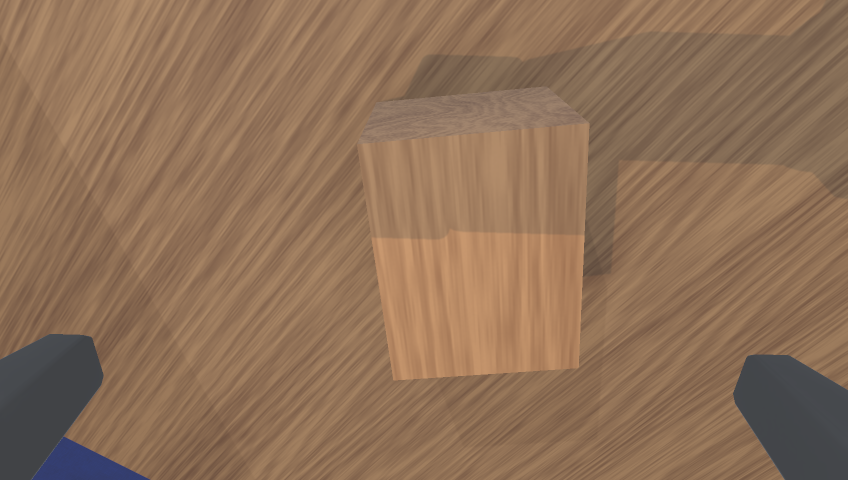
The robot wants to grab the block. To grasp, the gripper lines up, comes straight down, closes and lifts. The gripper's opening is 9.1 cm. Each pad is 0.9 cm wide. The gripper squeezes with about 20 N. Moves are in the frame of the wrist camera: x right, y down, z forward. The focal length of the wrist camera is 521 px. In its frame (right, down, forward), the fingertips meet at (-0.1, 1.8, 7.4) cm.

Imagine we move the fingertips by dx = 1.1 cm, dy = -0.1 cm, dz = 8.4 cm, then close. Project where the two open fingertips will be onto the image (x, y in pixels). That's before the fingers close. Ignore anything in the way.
(307, 290) and (607, 298)

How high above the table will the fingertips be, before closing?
1.3 cm

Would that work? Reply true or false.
true
